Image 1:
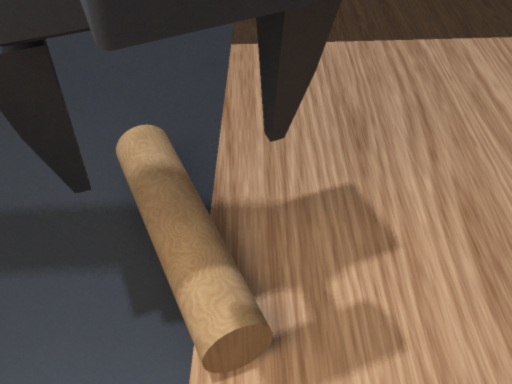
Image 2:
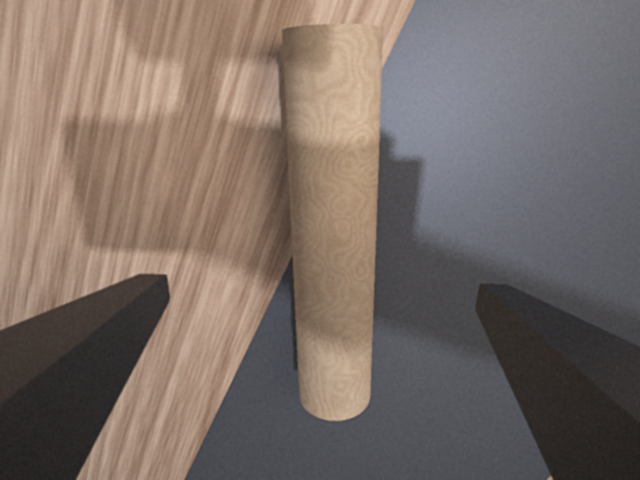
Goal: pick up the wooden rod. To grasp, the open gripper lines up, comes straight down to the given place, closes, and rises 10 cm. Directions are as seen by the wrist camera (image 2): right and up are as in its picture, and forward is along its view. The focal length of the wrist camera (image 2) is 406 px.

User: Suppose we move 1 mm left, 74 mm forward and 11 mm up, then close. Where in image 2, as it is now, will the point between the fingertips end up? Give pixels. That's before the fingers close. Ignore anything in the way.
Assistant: [318, 248]

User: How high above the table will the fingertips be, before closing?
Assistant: 10 mm

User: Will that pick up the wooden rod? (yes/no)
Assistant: yes
